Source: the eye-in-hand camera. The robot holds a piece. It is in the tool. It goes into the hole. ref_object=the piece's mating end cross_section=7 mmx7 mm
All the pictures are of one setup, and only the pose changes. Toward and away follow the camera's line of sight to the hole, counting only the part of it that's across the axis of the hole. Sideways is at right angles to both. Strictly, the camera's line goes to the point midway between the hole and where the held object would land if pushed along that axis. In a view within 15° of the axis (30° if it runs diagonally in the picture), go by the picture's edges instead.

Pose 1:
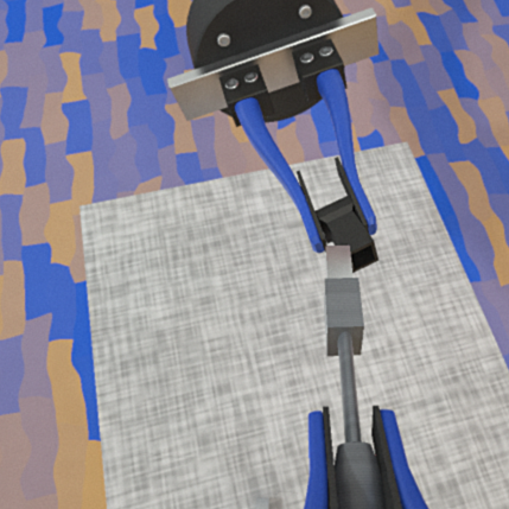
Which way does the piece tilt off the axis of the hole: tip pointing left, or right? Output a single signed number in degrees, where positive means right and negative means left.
20
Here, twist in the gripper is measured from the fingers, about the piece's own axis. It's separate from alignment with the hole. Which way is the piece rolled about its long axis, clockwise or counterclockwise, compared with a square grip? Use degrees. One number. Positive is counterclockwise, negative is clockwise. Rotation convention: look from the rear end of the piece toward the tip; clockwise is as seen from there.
1
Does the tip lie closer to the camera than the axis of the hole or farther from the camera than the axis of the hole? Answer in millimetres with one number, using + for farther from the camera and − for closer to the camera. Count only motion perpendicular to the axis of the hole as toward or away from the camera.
-10.8
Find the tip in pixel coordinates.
[337, 253]
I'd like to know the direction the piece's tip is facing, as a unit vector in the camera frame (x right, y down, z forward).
[-0.03, -0.74, 0.67]

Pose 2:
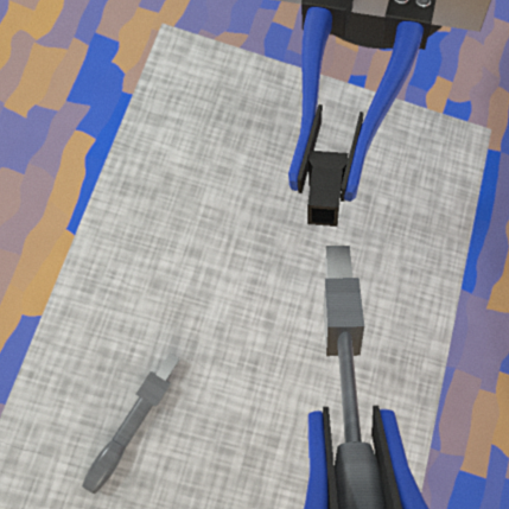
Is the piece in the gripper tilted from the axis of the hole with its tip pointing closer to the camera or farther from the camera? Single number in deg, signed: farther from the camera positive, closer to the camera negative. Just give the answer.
7
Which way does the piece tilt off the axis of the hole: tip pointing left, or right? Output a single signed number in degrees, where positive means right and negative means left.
-7
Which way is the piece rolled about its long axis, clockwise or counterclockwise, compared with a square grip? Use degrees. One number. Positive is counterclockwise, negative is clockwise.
0
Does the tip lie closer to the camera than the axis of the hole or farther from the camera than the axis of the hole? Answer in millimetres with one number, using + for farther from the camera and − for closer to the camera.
-0.4
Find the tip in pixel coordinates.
[337, 253]
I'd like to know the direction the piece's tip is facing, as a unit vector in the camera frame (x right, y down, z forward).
[-0.03, -0.74, 0.67]

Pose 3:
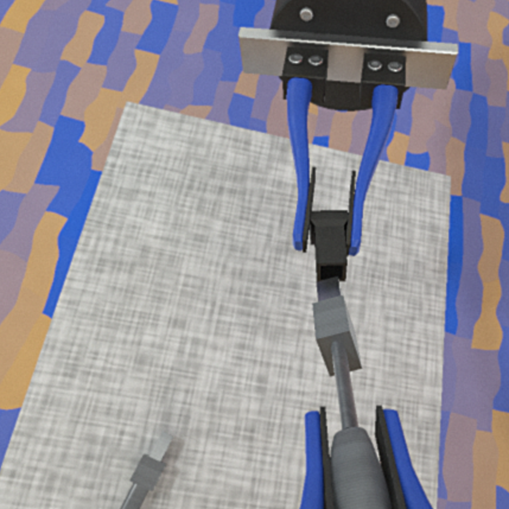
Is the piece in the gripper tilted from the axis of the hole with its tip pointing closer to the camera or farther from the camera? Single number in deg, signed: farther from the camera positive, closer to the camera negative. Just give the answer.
17
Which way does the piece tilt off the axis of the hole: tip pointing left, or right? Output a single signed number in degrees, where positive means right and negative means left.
-3
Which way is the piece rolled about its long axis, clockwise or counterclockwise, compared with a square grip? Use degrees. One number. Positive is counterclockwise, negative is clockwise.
16
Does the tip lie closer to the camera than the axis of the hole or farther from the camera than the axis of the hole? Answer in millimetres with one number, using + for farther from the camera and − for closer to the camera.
0.9
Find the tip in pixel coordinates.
[329, 287]
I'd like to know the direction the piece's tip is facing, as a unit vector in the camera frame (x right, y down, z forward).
[-0.05, -0.51, 0.86]

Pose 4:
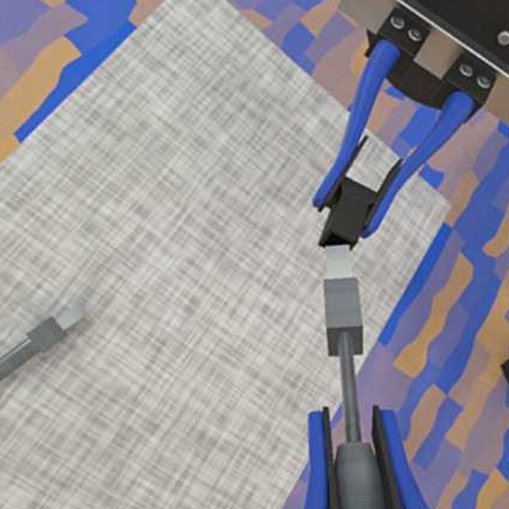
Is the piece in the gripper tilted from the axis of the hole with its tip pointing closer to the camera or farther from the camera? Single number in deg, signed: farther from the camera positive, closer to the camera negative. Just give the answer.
4
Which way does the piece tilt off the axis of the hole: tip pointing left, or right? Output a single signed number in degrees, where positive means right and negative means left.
-17
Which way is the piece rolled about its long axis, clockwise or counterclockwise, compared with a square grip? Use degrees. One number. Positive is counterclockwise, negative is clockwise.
4
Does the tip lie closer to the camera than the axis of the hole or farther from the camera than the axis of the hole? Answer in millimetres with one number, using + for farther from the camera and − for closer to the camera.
-3.5
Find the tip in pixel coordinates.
[337, 253]
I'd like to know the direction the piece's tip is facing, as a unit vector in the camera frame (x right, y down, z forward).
[-0.03, -0.74, 0.67]
